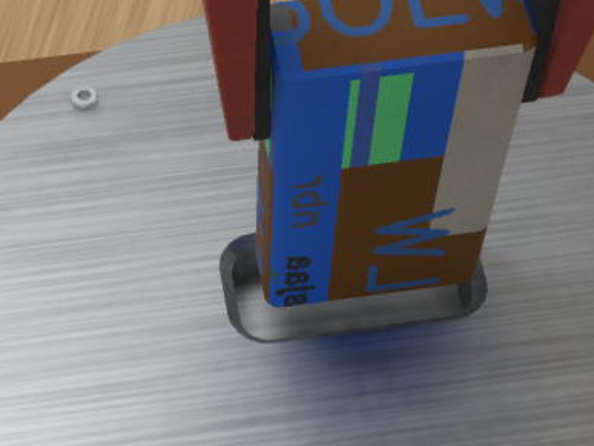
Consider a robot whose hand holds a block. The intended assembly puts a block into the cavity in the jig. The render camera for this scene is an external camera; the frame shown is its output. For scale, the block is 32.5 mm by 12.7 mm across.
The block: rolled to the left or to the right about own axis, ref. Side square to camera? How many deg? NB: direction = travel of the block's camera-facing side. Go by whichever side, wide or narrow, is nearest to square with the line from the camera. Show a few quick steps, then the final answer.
Across its bottom, its midline runs from (263, 276) to (464, 250)
Square to the camera, that would run from (263, 250) to (466, 276)
So it's rolled about 18° to the right
Final answer: right, 18°

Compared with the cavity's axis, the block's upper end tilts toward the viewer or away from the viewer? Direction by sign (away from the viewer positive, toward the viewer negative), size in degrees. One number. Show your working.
If it were straight, the block would be seen about 37° from end-on
It's seen about 36° from end-on
Its upper end leans 37 - 36 = 1° toward the viewer, so its bottom points away from the viewer
Final answer: -1

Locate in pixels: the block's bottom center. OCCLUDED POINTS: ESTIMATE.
(364, 263)

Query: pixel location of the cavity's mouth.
(352, 275)

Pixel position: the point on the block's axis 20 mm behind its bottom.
(376, 178)

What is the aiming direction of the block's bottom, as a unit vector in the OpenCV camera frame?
[0.01, 0.40, 0.91]

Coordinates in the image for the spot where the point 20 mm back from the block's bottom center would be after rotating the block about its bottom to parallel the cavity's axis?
(377, 177)

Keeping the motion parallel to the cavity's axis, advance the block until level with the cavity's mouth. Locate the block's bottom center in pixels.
(362, 274)

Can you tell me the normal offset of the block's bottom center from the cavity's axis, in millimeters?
1.6 mm
